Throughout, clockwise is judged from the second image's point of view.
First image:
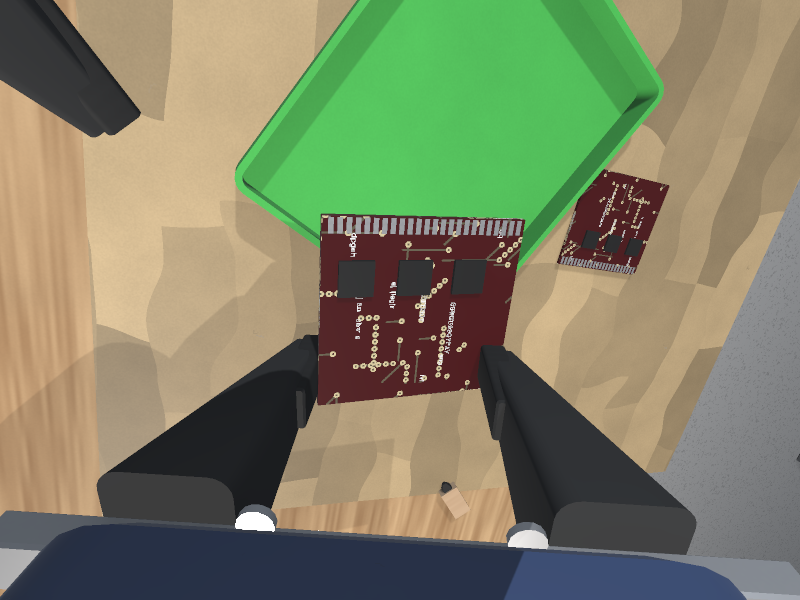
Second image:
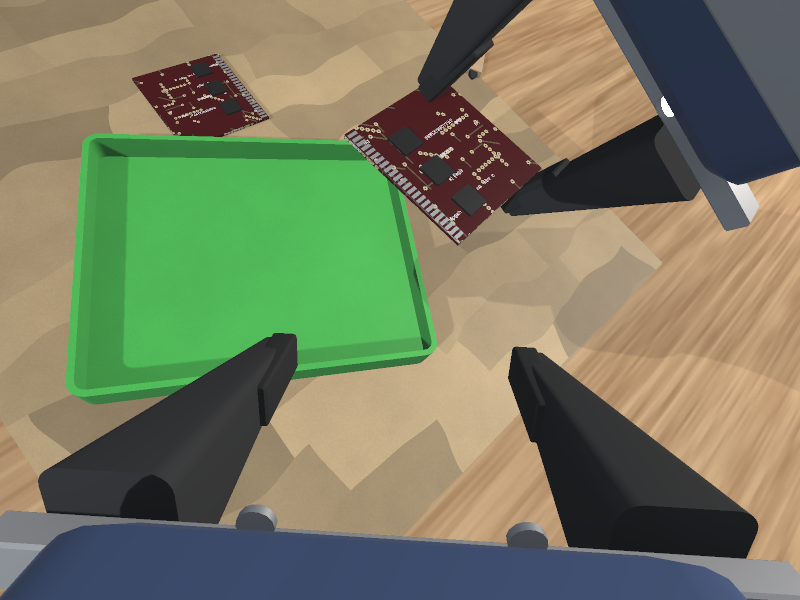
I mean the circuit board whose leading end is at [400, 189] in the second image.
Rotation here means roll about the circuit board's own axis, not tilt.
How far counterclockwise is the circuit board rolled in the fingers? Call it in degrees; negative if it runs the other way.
20
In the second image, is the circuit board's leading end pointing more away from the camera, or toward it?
toward
